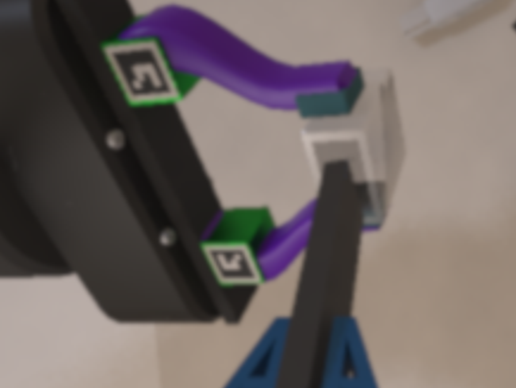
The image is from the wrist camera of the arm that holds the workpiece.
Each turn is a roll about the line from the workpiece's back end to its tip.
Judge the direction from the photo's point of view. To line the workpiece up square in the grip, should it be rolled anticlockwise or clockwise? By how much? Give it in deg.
Clockwise, 9°
